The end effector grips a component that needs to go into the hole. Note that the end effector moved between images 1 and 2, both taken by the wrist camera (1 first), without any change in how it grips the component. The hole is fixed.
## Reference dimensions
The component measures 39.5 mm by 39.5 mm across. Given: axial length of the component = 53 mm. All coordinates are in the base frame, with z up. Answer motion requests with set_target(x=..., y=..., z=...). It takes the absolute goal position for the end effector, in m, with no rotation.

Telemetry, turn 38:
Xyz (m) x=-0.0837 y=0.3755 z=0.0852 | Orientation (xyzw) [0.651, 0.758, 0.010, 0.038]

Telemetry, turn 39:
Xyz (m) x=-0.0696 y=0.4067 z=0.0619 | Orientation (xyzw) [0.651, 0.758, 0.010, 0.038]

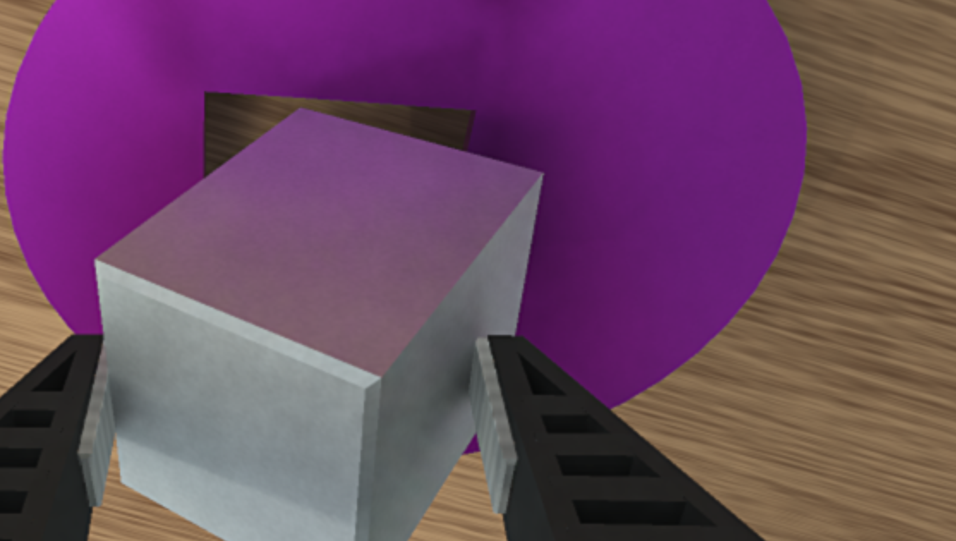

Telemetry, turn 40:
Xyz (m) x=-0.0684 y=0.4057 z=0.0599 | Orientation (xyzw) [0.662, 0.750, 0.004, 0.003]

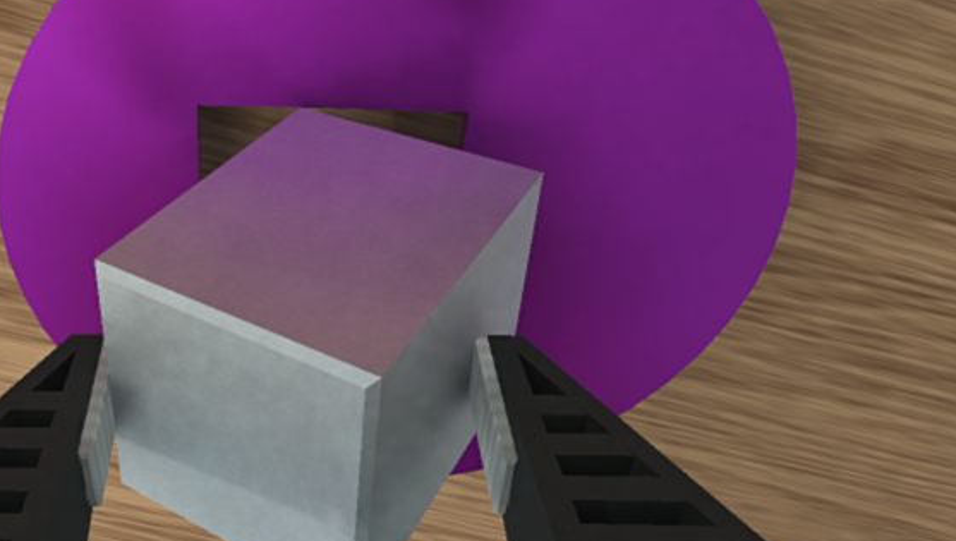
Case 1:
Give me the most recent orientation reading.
[0.662, 0.750, 0.004, 0.003]

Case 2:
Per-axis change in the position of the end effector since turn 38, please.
x=0.0153 y=0.0302 z=-0.0253

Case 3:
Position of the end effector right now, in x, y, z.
x=-0.0684 y=0.4057 z=0.0599

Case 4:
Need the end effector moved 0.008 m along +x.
set_target(x=-0.0604, y=0.4057, z=0.0599)

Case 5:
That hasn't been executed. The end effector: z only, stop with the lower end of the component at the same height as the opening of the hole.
set_target(x=-0.0684, y=0.4057, z=0.0470)
